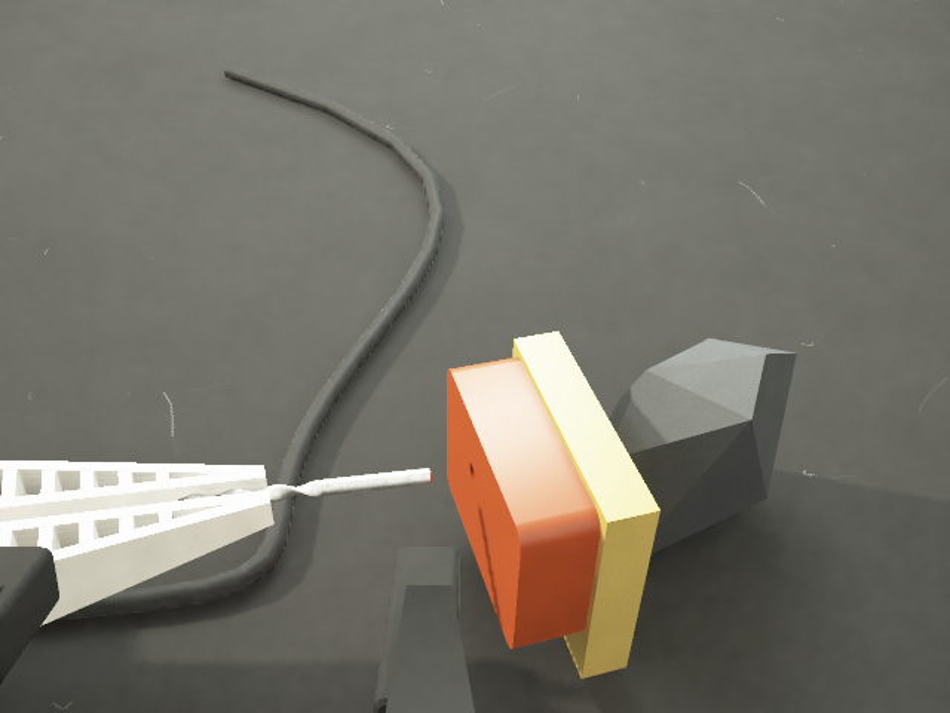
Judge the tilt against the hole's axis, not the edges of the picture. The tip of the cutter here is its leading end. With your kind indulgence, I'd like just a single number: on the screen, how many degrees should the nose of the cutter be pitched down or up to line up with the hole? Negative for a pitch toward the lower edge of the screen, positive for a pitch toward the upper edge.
+5°
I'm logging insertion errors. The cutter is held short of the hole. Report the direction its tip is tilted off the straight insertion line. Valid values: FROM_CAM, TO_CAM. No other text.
TO_CAM
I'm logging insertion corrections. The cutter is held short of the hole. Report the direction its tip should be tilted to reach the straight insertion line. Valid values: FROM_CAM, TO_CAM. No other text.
FROM_CAM
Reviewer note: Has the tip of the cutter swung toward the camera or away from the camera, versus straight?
The tip has swung 4° toward the camera.
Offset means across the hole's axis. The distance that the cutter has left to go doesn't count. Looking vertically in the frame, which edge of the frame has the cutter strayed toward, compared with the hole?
The top edge
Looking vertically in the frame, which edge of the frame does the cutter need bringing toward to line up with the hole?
The bottom edge
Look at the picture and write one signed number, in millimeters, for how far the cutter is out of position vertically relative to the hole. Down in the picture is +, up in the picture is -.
-0.9 mm
